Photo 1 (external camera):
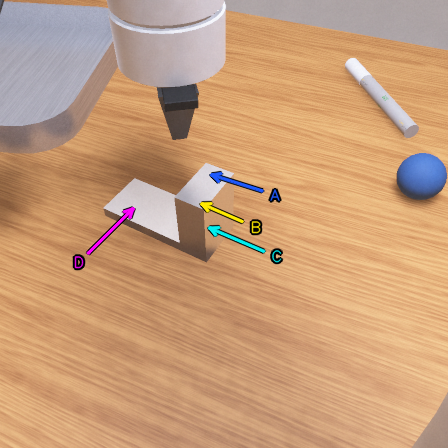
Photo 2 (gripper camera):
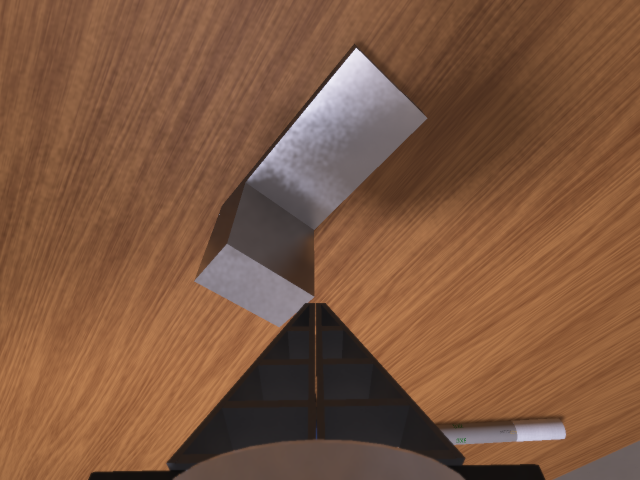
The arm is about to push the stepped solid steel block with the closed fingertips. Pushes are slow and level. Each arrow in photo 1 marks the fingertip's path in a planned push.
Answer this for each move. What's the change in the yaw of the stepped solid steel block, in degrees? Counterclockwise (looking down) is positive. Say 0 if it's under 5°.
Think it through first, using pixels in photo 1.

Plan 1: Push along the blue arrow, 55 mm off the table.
Center of mass: [188, 213]
Path: [262, 190] to [212, 175]
Looking along the push, its line passes 16 mm right of the center of mass.
Pushing on the right turns it counterclockwise.
Answer: 21
